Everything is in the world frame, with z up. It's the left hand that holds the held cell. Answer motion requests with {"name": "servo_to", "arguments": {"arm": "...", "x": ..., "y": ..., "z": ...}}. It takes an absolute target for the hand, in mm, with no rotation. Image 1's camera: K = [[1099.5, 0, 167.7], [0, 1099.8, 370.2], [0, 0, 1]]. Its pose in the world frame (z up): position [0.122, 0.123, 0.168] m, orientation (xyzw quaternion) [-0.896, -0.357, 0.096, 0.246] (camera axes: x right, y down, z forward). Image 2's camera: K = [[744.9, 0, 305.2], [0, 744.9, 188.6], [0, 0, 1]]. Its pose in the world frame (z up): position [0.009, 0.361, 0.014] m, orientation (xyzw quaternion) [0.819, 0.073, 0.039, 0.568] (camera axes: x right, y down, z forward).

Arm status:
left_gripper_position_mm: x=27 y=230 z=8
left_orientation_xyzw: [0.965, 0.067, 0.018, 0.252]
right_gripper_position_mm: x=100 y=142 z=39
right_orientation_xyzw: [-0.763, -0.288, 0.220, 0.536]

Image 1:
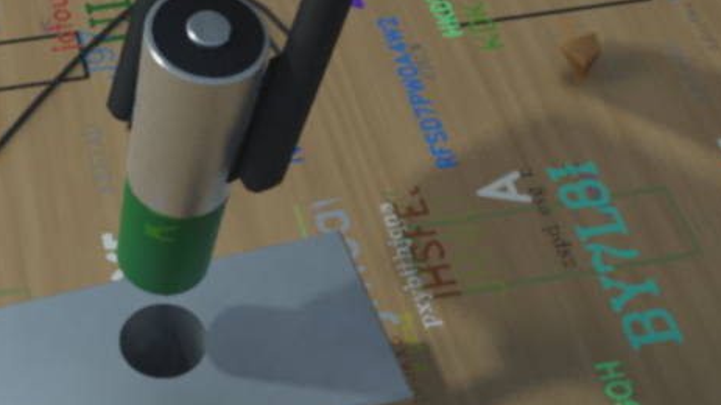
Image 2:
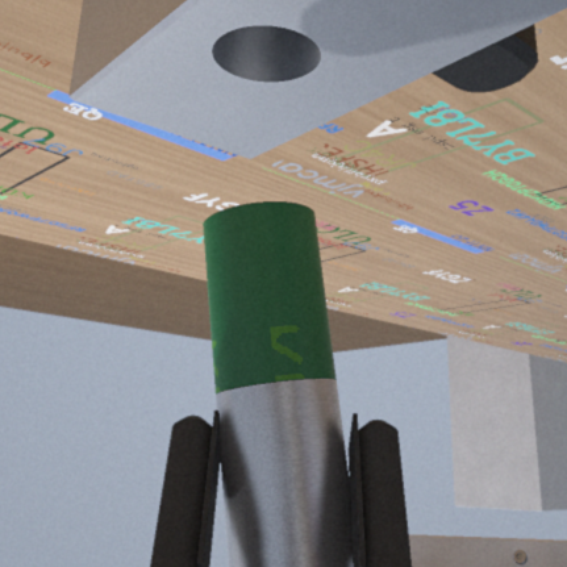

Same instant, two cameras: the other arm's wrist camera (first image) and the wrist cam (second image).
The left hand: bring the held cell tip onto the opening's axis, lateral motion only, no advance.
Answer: {"name": "servo_to", "arguments": {"arm": "left", "x": 27, "y": 230, "z": 8}}
